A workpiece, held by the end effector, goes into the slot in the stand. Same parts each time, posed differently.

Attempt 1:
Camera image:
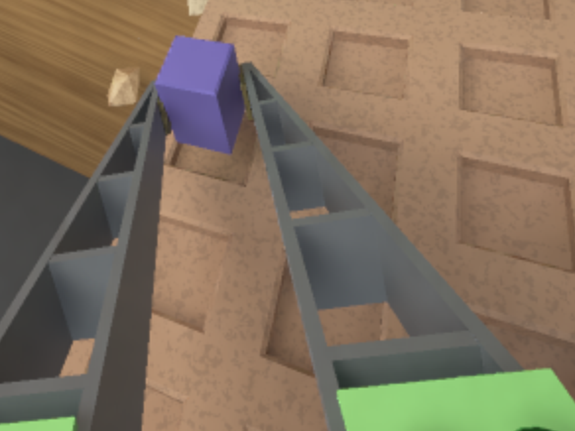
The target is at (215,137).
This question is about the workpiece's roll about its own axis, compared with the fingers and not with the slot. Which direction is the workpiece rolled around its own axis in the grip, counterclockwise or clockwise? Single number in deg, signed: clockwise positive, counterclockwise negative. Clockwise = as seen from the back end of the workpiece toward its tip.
25
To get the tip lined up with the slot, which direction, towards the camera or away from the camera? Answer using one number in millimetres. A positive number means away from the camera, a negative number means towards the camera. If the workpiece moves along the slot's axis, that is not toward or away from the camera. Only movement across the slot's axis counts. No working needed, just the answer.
1.9
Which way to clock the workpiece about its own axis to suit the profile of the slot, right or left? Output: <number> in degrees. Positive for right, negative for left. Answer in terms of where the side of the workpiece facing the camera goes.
0

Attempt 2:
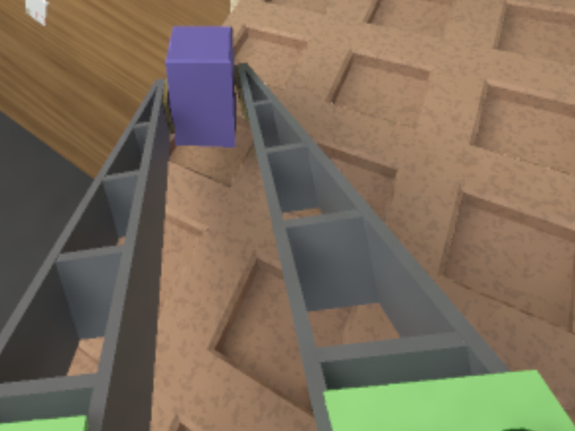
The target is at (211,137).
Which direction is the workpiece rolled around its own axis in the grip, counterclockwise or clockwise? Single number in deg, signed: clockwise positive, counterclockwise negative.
9
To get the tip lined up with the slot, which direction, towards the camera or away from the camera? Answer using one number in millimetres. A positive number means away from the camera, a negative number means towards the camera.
4.4
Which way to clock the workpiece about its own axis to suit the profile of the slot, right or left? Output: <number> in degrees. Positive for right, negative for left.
-25

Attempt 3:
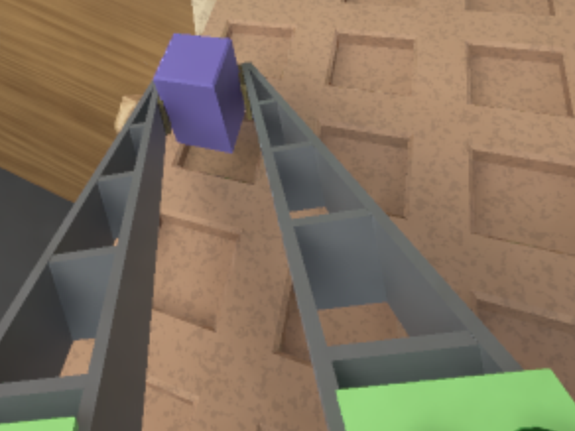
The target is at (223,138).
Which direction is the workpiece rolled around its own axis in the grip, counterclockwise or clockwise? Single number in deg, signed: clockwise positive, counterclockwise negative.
24
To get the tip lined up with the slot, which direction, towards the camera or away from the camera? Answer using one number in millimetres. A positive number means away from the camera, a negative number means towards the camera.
2.1
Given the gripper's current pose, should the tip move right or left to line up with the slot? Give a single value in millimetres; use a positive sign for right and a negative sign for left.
1.6
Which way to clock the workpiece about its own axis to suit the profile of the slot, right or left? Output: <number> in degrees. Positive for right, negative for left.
0

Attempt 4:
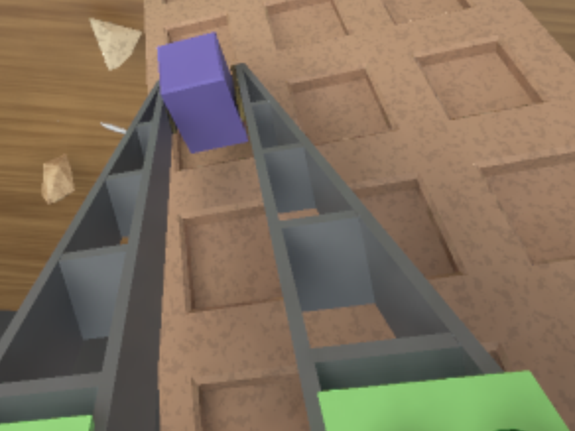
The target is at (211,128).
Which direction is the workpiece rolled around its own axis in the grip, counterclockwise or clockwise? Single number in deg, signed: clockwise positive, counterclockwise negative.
0
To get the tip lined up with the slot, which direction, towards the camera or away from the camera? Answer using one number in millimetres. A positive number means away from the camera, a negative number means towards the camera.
5.8
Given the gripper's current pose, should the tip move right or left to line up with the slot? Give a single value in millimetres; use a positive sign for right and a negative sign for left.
-1.4
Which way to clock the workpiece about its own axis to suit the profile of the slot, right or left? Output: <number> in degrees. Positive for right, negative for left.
0

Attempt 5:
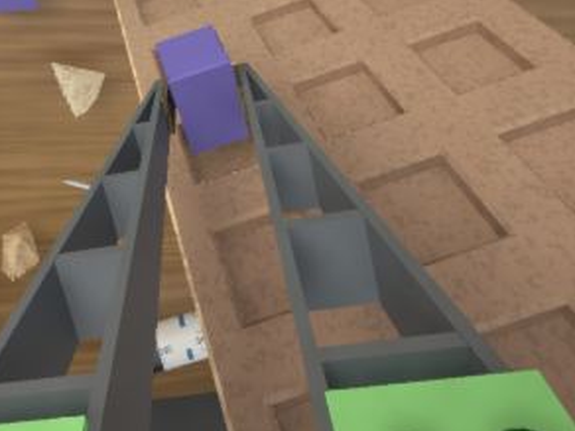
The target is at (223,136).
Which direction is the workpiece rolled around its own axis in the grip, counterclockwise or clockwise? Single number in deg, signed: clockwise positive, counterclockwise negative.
-11
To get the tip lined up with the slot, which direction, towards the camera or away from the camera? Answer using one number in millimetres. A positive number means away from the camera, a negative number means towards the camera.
1.3
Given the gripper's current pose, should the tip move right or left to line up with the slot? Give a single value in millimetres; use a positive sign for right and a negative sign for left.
1.8
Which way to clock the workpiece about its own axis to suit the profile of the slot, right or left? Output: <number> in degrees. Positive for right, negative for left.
0

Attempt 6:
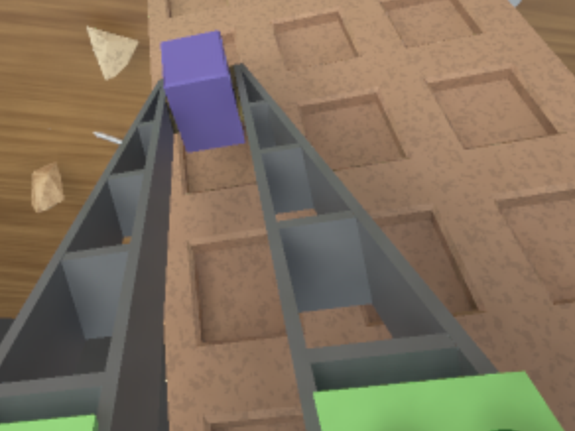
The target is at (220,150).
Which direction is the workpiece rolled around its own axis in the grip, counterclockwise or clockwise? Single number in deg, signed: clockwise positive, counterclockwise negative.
0
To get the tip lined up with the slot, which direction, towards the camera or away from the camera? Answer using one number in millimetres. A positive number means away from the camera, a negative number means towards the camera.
0.0
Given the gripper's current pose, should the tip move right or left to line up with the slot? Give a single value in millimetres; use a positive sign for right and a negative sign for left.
0.0
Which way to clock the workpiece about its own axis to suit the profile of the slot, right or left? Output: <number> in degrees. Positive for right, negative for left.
0

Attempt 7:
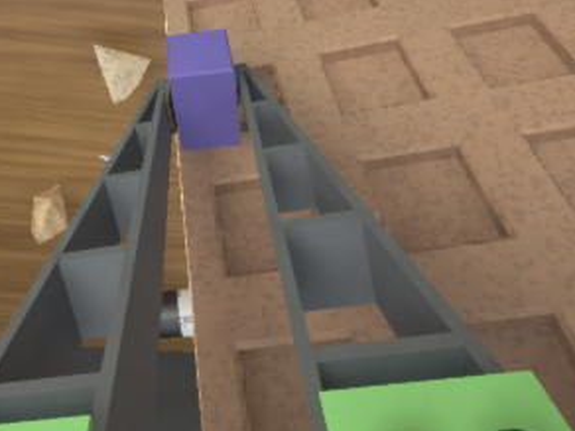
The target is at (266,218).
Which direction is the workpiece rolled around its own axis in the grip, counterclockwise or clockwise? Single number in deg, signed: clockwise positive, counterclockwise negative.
0
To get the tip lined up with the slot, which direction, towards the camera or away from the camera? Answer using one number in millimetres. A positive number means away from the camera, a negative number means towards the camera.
-26.5
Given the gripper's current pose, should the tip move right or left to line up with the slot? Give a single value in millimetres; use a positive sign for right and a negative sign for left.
7.4
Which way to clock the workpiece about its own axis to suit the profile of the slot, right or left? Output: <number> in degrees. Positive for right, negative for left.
1

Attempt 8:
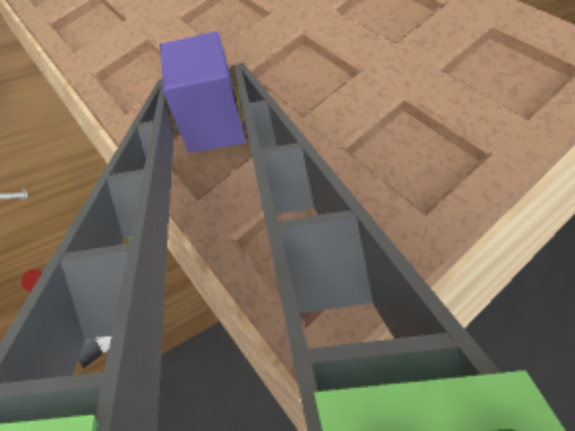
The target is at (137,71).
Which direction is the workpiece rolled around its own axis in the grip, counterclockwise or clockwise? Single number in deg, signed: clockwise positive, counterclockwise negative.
0
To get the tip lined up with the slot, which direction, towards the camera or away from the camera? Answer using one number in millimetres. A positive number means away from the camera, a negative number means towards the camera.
30.6
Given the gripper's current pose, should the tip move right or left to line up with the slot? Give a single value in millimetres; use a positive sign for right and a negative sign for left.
-15.0
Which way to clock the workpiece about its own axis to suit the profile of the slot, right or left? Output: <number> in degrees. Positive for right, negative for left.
31
